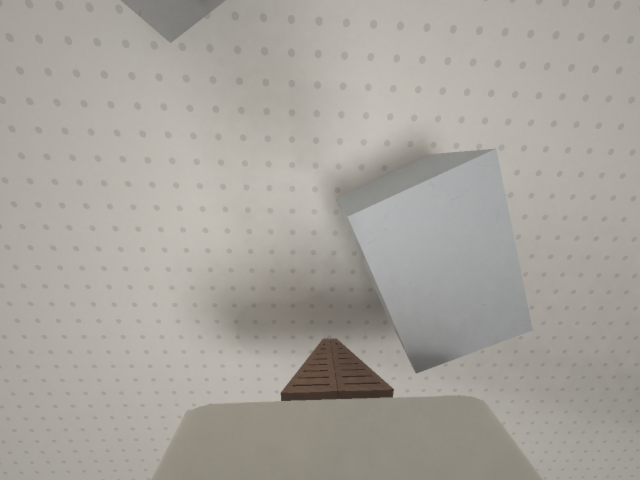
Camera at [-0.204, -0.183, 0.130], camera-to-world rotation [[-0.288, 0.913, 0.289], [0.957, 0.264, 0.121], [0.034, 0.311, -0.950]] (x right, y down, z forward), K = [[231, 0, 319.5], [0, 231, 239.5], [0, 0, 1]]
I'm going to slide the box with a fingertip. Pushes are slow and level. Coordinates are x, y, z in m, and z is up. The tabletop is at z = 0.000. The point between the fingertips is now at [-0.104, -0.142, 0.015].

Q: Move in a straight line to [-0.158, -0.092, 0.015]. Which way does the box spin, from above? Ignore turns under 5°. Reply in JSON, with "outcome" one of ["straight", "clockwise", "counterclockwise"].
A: {"outcome": "counterclockwise"}
